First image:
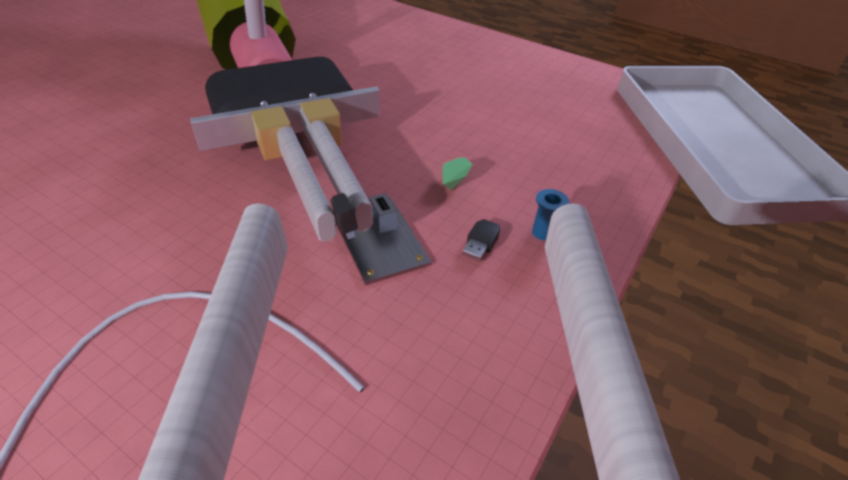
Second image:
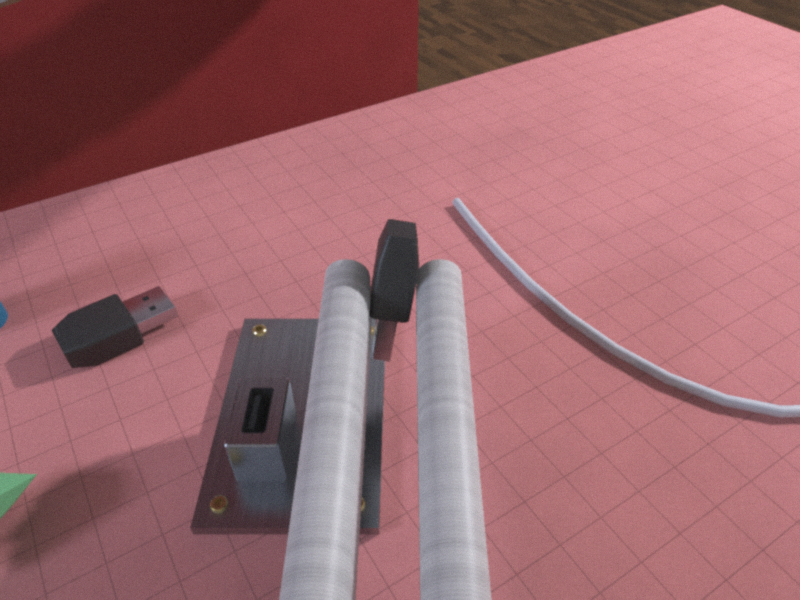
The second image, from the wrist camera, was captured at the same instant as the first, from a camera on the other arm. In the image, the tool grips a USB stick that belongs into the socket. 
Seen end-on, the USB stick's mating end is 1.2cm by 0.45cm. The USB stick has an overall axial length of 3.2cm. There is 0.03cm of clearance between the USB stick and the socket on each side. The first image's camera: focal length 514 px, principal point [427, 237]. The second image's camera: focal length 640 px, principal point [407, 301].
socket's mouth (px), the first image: [382, 203]
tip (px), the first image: [348, 229]
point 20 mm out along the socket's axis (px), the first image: [382, 178]
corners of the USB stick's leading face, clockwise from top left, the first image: [341, 222], [348, 220], [355, 236], [348, 239]
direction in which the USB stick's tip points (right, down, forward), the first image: [-0.03, 0.43, 0.90]
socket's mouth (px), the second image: [257, 409]
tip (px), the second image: [381, 349]
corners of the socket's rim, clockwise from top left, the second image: [251, 388], [273, 388], [264, 432], [241, 432]
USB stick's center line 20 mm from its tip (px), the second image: [393, 276]
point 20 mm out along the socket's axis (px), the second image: [242, 352]
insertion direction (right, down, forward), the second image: [0.00, 0.72, 0.69]
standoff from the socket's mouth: 0.0023 m
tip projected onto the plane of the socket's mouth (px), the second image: [381, 355]
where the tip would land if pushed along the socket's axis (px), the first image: [348, 232]

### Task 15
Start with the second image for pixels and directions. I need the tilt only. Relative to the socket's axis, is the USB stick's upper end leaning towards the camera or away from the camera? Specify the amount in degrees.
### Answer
16° away

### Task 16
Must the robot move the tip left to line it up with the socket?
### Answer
yes

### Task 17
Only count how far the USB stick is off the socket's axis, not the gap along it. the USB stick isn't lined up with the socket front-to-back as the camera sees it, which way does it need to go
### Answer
forward, toward the camera

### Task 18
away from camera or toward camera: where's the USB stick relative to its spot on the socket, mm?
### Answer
away from camera, 10.8 mm
